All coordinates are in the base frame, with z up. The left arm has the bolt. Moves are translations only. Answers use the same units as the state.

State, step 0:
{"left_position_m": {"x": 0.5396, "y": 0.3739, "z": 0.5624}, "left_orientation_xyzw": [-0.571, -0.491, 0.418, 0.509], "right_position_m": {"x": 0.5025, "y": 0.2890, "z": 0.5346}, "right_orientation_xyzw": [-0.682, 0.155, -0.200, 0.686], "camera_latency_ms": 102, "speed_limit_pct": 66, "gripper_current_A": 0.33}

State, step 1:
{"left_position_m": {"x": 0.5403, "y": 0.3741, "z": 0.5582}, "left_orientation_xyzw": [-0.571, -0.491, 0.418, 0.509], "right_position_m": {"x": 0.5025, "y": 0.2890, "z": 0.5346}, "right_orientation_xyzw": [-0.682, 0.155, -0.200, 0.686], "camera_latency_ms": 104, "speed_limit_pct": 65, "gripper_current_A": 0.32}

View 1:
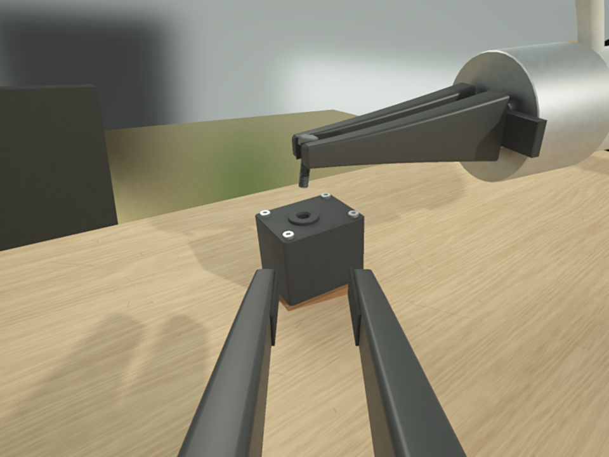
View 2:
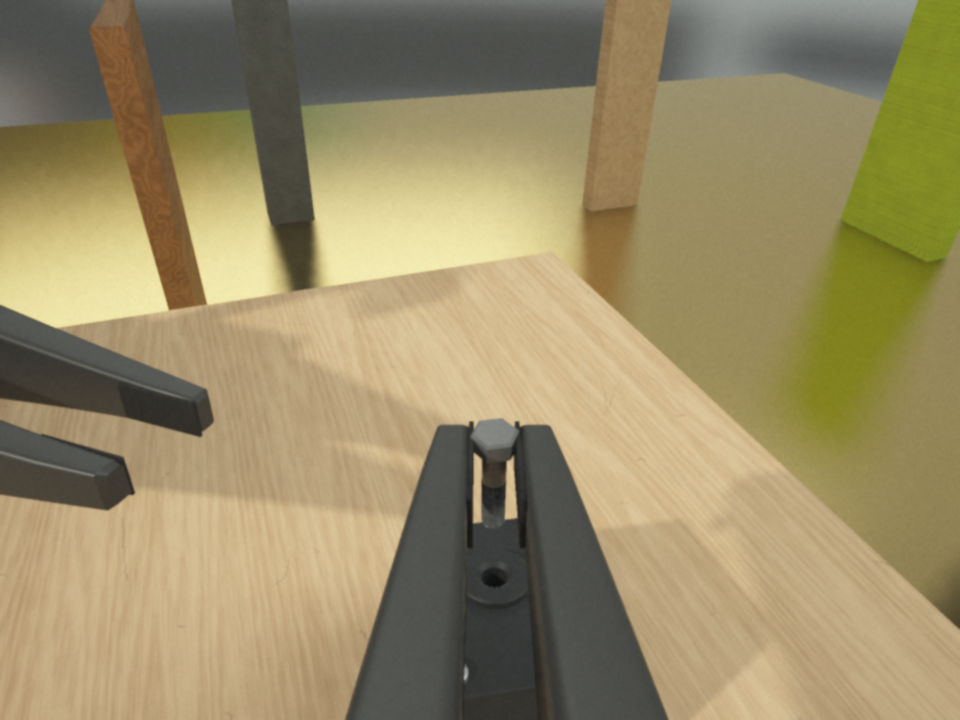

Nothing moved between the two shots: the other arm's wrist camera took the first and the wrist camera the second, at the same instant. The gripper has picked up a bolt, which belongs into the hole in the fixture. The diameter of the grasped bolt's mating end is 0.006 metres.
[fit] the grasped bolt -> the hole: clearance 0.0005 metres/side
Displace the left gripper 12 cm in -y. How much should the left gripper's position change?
{"x": 0.0000, "y": -0.1200, "z": 0.0000}
